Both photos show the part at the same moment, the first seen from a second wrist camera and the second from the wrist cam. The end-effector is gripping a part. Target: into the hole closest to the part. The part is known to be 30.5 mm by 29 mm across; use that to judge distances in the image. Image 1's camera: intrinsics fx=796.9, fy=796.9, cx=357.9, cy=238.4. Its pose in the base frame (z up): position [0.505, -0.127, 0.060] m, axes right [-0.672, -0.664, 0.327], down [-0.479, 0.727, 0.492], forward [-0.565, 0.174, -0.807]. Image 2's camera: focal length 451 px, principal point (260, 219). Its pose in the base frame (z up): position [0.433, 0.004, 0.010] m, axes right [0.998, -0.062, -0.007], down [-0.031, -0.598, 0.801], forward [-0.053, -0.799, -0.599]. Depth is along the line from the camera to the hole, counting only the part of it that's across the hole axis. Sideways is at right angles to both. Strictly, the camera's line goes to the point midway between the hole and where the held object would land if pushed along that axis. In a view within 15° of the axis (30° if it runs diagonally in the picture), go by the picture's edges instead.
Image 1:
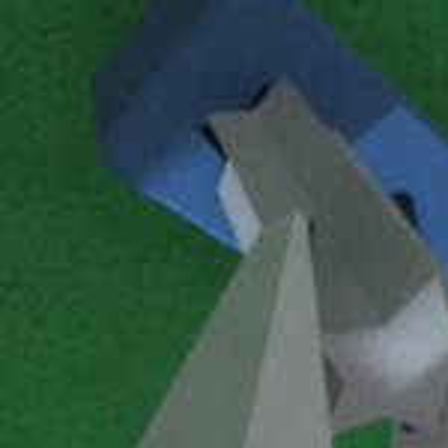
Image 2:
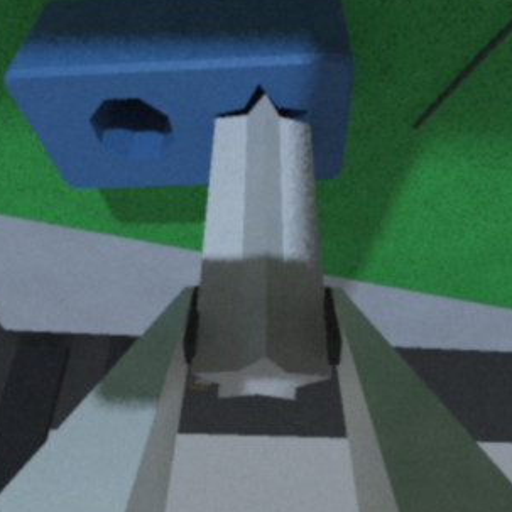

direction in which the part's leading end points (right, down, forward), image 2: [0.01, -0.80, 0.60]
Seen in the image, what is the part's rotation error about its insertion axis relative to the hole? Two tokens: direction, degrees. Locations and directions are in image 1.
clockwise 7
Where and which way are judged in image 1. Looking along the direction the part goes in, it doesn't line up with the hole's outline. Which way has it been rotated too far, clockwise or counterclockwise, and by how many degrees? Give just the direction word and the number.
clockwise 7
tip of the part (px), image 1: (269, 143)
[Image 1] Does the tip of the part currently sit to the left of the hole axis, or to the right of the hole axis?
right
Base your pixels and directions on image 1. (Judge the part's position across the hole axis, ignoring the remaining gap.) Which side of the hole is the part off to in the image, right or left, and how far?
Right, 2.1 mm
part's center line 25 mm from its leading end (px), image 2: (261, 190)
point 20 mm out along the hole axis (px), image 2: (261, 169)
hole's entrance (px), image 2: (262, 125)
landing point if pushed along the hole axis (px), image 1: (267, 140)
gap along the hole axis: 1.4 mm
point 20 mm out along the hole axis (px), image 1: (283, 186)
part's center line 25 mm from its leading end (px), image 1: (298, 192)
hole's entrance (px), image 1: (261, 147)
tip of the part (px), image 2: (261, 133)
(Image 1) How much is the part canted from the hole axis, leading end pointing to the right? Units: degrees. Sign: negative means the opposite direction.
0
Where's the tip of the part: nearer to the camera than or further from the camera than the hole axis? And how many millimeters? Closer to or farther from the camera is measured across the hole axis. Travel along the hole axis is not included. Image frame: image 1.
nearer, 0.7 mm
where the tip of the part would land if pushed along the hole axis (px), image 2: (261, 130)
